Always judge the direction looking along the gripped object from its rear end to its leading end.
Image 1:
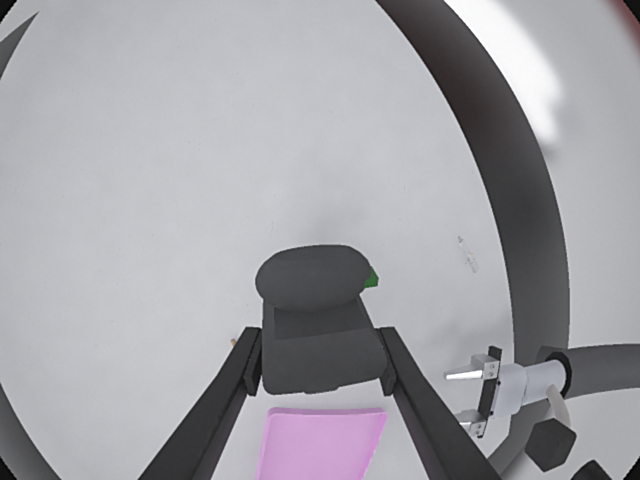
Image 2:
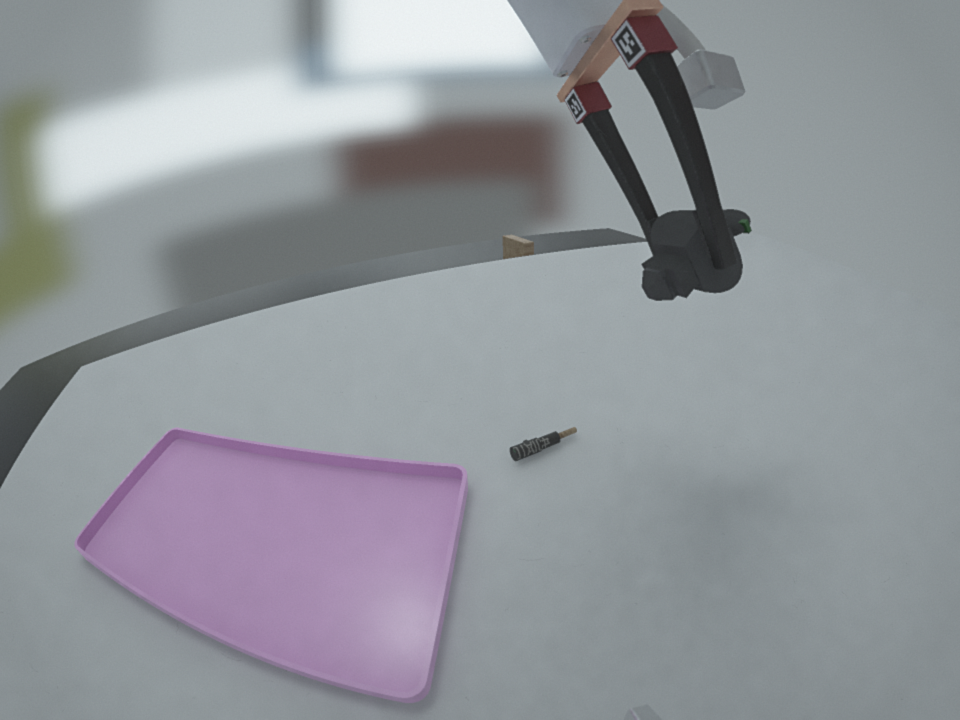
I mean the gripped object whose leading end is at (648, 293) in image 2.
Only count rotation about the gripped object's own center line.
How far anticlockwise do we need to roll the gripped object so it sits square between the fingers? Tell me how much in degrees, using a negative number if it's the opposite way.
-9
